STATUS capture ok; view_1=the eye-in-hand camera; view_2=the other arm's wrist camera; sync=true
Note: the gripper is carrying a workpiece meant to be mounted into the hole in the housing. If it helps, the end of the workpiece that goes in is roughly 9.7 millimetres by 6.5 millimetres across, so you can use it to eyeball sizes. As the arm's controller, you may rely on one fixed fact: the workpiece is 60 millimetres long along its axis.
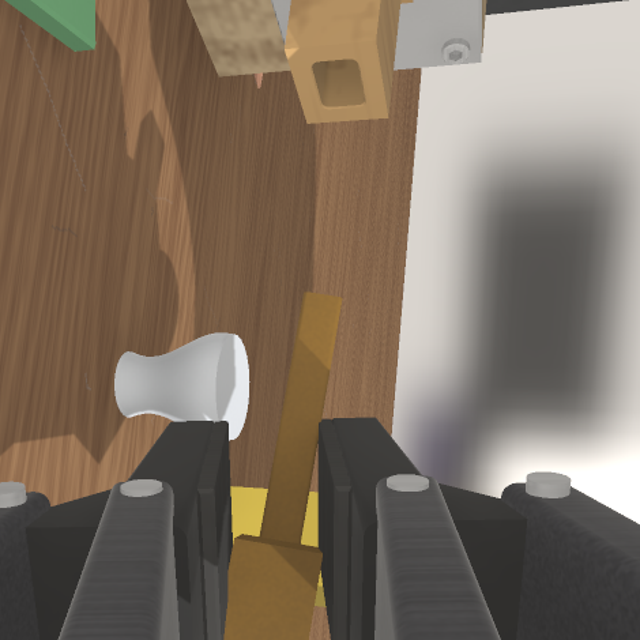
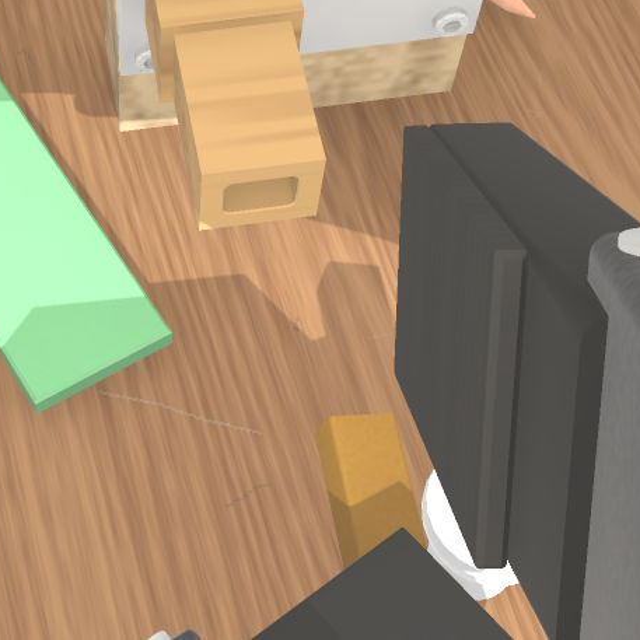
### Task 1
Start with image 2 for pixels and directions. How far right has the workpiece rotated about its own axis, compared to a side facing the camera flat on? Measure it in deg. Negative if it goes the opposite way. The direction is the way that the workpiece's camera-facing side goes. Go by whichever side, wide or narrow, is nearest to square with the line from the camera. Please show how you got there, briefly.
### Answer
Across its tip, its midline runs from (321, 425) to (386, 422)
Square to the camera, that would run from (319, 431) to (389, 416)
So it's rolled about 26° right
Answer: 26

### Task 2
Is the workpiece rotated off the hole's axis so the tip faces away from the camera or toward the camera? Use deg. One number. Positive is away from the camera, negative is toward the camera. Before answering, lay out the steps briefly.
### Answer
If it were straight, the workpiece would be seen about 67° from end-on
It's seen about 70° from end-on
Its tail end leans 70 - 67 = 3° away from the camera, so its tip points toward the camera
Answer: -3

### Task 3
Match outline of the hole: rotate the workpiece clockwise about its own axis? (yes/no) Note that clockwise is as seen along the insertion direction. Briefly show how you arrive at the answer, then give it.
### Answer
Across its tip, its midline runs from (321, 425) to (386, 422)
Matched to the hole, that would run from (319, 428) to (389, 419)
So it's rolled about 14° clockwise
Answer: no

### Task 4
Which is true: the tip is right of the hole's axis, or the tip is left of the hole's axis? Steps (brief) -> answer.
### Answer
Tip at (354, 424), hole at (260, 195)
Gap along the axis ≈ 38.6 mm
Pushed straight in, it lands at (298, 190)
Its miss has a component of 37.8 px right
Scale that way ≈ 6.73 px/mm
Offset = 37.8 / 6.73 = 5.6 mm
Answer: right
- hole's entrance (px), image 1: (338, 85)
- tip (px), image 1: (321, 306)
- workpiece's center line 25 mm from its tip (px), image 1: (296, 448)
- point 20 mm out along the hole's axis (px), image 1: (326, 188)
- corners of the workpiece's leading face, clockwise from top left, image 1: (303, 291), (342, 297), (338, 321), (301, 315)
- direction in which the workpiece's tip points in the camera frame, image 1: [0.18, -0.97, 0.19]
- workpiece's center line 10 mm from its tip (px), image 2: (370, 493)
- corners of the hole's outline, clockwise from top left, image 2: (225, 185), (299, 176), (295, 205), (223, 214)
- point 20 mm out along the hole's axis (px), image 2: (286, 311)
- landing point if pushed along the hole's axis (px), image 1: (345, 107)

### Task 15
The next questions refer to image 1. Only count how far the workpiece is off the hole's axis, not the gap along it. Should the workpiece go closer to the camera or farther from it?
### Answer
Closer

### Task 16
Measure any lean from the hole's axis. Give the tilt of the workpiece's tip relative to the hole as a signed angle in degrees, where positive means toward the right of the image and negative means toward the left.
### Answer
+3°

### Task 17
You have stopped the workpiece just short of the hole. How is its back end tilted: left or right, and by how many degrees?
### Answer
Left, 3°
